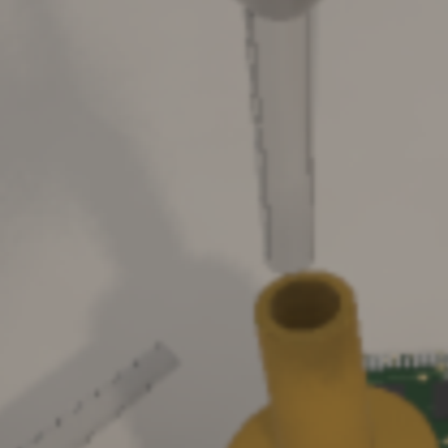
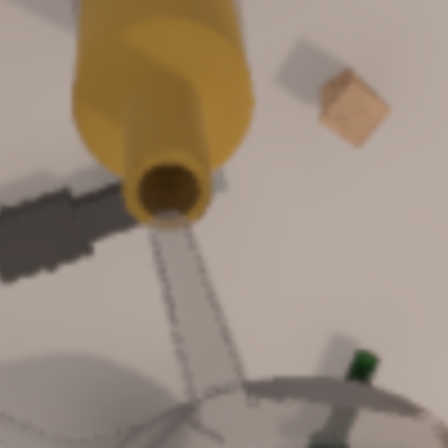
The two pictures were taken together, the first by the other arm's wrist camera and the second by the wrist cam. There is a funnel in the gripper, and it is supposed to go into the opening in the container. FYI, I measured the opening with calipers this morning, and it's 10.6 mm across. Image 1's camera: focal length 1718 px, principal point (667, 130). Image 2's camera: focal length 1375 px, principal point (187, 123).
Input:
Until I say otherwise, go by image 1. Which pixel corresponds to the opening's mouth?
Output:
(304, 304)

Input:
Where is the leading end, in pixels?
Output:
(289, 256)

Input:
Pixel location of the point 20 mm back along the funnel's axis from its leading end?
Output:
(285, 161)

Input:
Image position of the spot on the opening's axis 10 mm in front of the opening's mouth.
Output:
(297, 258)

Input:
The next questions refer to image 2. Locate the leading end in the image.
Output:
(169, 230)

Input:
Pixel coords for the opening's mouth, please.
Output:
(168, 191)

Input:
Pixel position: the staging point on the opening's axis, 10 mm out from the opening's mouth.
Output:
(170, 219)

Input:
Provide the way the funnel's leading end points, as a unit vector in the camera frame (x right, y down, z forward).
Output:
[-0.15, -0.39, 0.91]

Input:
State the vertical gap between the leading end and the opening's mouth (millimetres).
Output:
11.5

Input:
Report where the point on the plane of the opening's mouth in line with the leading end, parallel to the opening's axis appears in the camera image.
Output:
(167, 199)

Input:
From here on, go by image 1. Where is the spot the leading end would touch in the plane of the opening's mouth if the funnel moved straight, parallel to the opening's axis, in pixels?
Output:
(298, 310)

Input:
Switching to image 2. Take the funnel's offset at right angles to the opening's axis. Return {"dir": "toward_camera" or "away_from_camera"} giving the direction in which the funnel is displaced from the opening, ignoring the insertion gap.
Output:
{"dir": "away_from_camera"}

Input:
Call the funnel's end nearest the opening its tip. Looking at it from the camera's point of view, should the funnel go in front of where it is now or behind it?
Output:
front

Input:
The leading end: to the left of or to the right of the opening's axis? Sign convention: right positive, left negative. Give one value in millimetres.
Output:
-0.3

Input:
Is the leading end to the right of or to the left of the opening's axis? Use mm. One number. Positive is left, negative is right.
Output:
0.3

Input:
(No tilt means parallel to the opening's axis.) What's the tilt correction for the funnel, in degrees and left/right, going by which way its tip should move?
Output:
6° right

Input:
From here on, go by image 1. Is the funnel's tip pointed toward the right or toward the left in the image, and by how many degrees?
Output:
Toward the left, 4°

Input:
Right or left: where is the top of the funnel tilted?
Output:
right

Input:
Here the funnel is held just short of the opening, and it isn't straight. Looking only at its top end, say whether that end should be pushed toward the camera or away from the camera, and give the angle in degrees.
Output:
Away from the camera, 5°
